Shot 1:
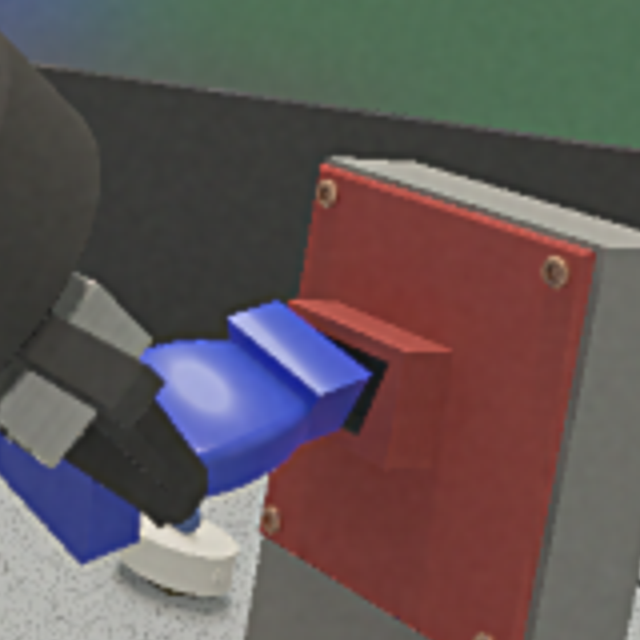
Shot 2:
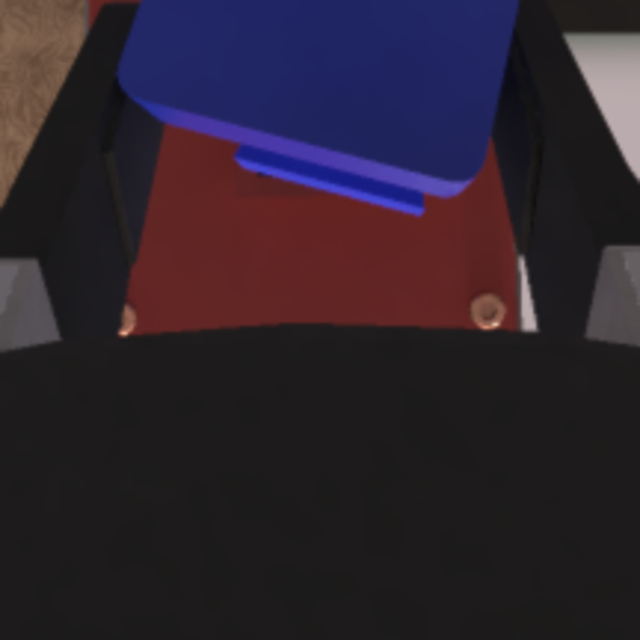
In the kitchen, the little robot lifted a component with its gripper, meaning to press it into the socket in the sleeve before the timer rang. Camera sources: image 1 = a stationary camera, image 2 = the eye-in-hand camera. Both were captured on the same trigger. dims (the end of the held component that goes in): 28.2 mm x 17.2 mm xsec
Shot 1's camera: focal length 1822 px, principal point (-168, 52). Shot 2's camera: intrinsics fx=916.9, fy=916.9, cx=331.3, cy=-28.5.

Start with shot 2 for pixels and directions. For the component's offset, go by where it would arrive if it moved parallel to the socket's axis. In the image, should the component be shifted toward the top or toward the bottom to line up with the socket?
Toward the top

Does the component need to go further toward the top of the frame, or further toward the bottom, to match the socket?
Further toward the top

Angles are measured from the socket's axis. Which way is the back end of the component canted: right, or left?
It's canted left.

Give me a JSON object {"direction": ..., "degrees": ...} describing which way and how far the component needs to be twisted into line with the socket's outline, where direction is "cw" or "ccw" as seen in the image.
{"direction": "ccw", "degrees": 16}

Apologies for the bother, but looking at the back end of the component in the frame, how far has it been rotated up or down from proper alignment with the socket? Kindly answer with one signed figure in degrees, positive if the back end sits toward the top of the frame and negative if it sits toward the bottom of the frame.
+16°

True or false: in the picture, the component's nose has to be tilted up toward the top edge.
True

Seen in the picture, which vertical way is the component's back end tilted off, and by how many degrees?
Up, 16°
